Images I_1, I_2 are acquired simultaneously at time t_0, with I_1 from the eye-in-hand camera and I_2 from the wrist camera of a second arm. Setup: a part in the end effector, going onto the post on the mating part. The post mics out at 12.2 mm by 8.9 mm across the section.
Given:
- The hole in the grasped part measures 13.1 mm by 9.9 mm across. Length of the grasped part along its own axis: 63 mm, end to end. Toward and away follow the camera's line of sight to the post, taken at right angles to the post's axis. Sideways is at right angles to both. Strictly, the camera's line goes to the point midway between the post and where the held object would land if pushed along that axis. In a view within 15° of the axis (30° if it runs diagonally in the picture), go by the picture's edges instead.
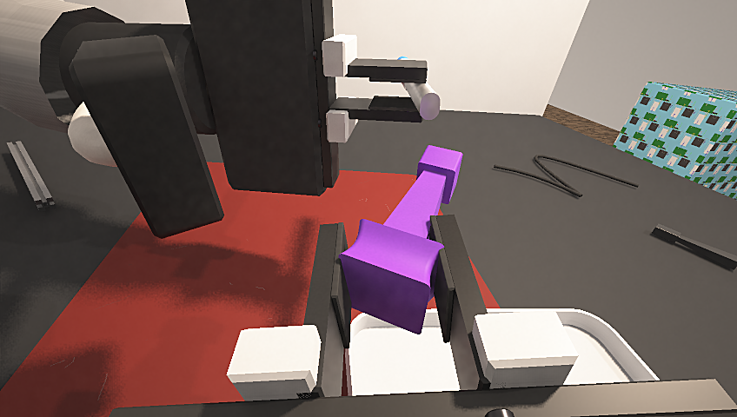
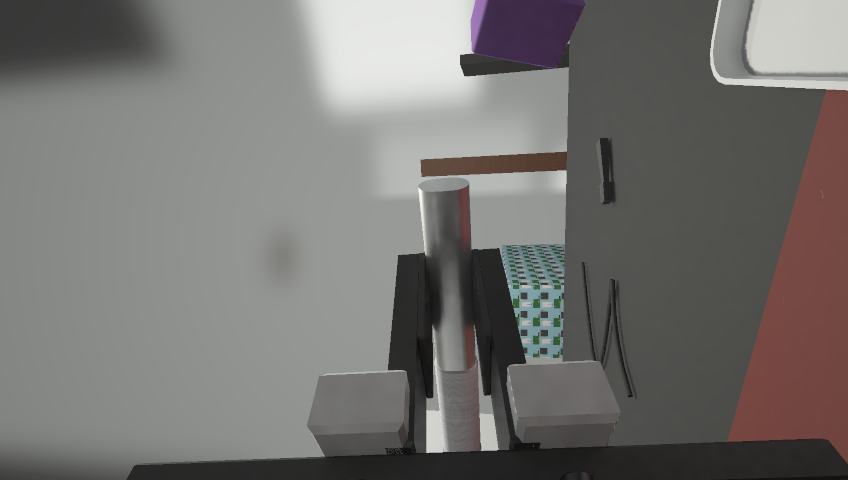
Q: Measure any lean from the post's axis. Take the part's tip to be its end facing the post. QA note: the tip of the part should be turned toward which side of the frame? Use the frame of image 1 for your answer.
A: Left
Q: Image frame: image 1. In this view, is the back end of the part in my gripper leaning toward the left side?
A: Yes
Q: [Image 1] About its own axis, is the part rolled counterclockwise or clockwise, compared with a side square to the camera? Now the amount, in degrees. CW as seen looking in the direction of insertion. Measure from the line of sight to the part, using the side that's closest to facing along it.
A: Counterclockwise, 11.5 deg
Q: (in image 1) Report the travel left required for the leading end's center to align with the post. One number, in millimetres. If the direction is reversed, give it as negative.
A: -7.9
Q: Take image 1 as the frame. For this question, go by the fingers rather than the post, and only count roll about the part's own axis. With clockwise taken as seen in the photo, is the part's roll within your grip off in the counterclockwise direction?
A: No
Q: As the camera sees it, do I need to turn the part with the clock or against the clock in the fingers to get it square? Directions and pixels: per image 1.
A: against
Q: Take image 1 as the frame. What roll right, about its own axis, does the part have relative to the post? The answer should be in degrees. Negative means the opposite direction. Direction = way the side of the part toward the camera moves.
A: 1.0
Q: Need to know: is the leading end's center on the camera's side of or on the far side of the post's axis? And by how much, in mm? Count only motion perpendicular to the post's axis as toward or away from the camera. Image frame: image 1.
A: Far side, 13.8 mm
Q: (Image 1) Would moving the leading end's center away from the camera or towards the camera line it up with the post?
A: Towards
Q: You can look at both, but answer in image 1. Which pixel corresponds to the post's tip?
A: (430, 106)
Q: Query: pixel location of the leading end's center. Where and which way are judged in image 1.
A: (442, 165)
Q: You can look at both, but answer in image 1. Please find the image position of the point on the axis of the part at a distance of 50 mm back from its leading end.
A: (398, 261)
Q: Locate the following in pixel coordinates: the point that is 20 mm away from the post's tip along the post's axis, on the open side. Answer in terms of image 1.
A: (439, 120)
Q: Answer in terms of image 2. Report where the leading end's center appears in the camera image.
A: (511, 43)
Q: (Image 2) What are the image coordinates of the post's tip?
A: (443, 184)
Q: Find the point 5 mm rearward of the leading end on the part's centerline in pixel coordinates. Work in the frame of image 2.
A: (520, 18)
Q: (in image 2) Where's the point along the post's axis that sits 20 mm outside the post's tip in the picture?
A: (437, 95)
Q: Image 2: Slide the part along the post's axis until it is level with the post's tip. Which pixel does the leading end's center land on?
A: (509, 177)
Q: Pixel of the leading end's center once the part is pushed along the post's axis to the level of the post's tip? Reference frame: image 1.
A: (429, 140)
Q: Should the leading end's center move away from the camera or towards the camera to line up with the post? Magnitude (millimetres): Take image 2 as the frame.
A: Towards, 2.7 mm
